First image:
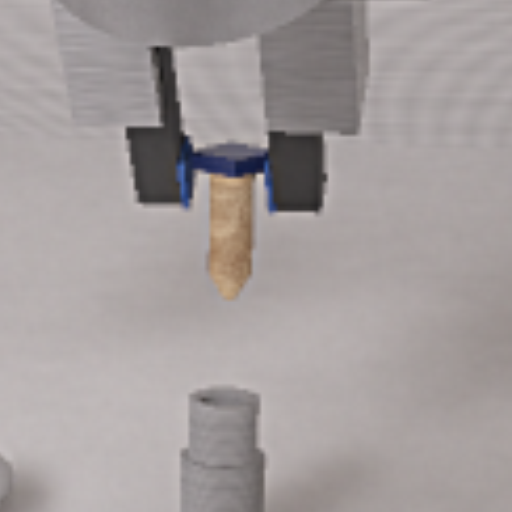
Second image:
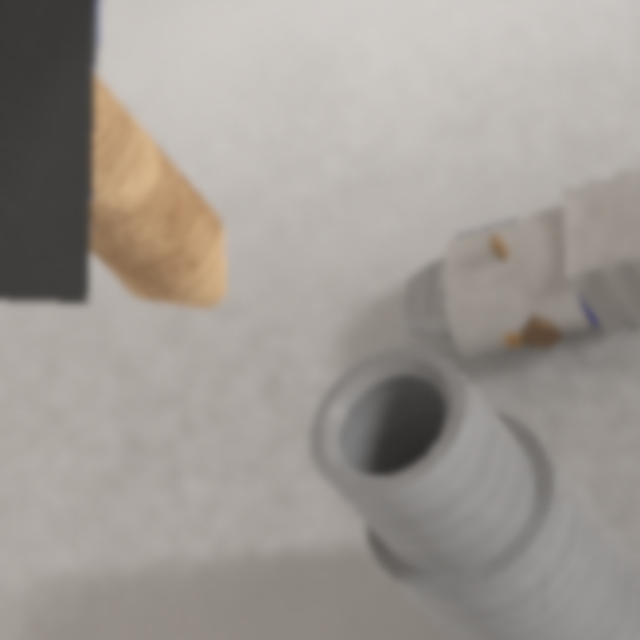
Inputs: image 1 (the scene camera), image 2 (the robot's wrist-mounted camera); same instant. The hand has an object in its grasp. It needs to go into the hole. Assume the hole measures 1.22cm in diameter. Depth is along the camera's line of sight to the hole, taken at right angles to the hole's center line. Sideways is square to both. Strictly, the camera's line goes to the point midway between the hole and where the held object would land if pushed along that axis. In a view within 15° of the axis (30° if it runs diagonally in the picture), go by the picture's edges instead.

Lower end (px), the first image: (229, 297)
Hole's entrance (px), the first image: (224, 397)
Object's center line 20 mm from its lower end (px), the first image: (231, 220)
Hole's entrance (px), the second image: (385, 418)
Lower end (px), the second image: (212, 295)
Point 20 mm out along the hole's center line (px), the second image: (284, 302)
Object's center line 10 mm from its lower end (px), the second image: (153, 230)
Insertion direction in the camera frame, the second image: [0.60, 0.65, 0.46]
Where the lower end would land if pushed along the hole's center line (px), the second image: (342, 437)
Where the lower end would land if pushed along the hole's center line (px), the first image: (227, 391)
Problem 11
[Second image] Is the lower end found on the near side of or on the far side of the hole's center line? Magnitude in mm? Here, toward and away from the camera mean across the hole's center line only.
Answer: 2 mm to the far side
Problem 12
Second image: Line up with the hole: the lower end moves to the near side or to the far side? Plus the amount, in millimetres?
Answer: 2 mm to the near side
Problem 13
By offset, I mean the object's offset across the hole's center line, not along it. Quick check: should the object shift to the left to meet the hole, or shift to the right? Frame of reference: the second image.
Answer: It should shift to the right.
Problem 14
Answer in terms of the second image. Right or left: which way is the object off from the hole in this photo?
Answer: It's off to the left.
